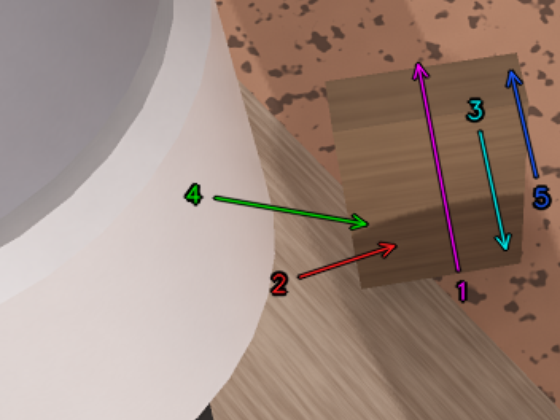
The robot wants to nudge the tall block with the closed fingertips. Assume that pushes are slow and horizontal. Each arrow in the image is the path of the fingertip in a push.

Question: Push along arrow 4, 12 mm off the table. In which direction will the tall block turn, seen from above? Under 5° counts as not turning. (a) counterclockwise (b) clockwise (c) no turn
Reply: c
